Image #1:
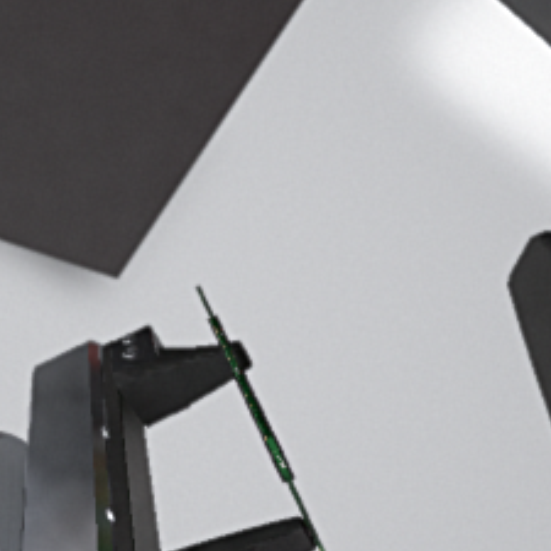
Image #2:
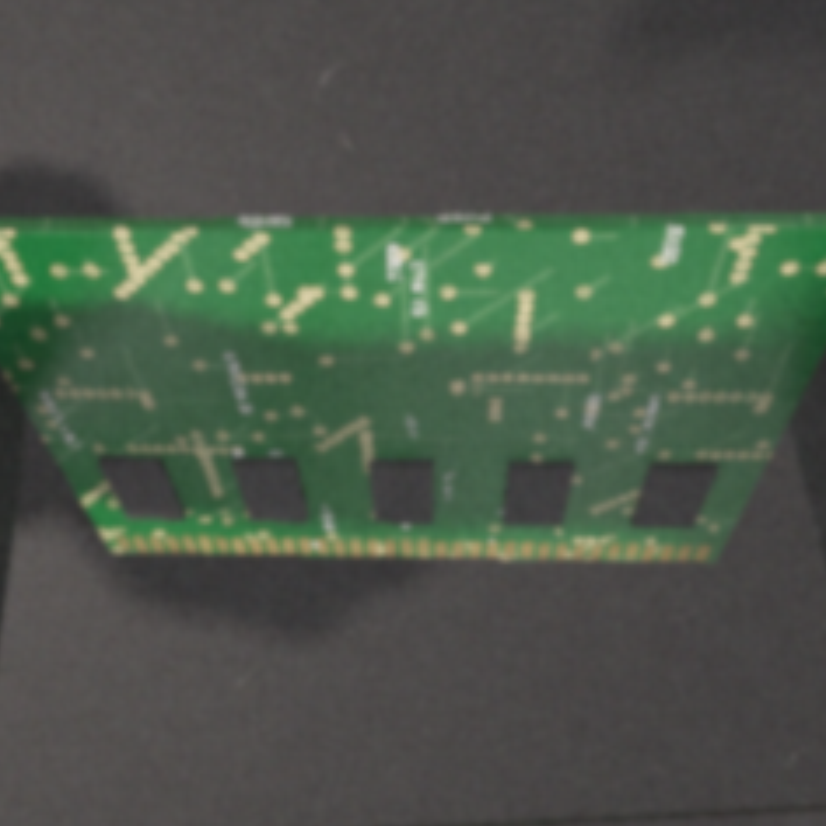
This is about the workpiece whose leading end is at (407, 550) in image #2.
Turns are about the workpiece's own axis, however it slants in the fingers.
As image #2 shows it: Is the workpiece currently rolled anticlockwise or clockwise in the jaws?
Clockwise
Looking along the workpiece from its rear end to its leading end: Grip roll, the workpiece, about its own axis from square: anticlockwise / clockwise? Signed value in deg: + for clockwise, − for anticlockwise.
5
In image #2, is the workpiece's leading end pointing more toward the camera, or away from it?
Away
